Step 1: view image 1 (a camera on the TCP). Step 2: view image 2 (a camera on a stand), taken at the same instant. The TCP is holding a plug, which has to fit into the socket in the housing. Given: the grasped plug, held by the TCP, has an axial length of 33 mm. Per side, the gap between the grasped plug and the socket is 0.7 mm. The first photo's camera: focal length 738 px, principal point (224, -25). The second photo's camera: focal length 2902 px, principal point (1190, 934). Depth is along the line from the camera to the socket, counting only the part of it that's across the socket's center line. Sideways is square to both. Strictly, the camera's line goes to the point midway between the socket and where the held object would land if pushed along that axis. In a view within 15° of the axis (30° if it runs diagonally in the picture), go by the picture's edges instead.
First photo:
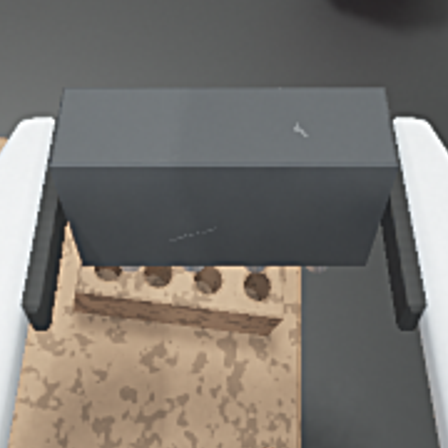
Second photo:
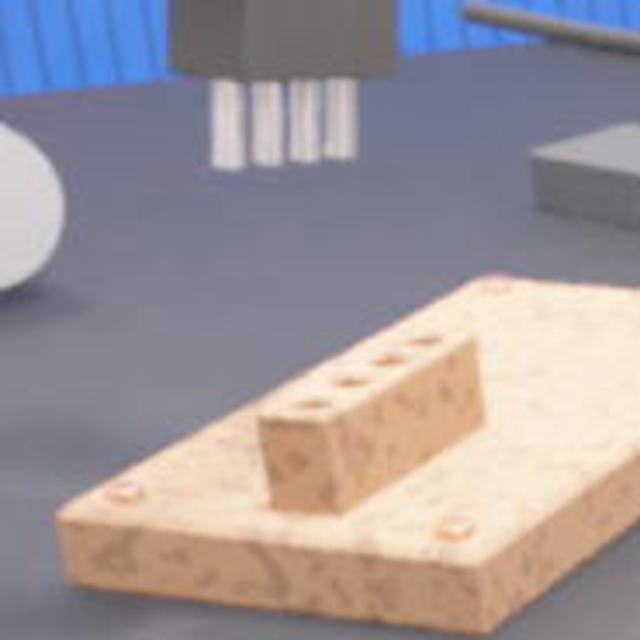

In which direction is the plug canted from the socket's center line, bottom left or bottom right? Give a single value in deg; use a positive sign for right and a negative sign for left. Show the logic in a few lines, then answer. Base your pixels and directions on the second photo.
Bottom at (286, 160)
10 mm back along its center line: (287, 66)
If it were straight, that would be at (272, 67)
The difference has a component of 15.6 px right
At about 9.62 px/mm, that's 15.6 / 9.62 = 1.6 mm
Its upper end leans asin(1.6 / 10) = 9° that way, so its bottom points left
=> -9
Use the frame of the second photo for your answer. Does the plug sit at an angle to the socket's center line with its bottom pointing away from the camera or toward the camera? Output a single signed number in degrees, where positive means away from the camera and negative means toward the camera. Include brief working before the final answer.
If it were straight, the plug would be seen about 77° from end-on
It's seen about 84° from end-on
Its upper end leans 84 - 77 = 7° away from the camera, so its bottom points toward the camera
=> -7
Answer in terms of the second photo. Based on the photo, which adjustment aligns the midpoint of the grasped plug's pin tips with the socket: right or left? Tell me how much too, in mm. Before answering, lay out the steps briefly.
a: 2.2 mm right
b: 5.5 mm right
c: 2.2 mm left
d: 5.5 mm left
Bottom at (286, 160), socket at (369, 370)
Gap along the axis ≈ 23.8 mm
Pushed straight in, it lands at (318, 372)
Its miss has a component of 50.3 px left
Scale that way ≈ 9.13 px/mm
Offset = 50.3 / 9.13 = 5.5 mm
=> b
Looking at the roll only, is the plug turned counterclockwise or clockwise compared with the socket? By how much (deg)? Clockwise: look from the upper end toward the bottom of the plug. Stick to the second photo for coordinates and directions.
counterclockwise, 4°
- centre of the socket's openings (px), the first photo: (184, 275)
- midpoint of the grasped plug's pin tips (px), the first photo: (223, 260)
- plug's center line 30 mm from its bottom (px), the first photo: (223, 137)
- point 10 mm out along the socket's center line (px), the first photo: (194, 254)
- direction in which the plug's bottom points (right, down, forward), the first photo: [0.00, 0.69, 0.72]
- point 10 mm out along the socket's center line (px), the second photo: (356, 283)
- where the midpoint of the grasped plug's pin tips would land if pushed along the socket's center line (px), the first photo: (194, 311)
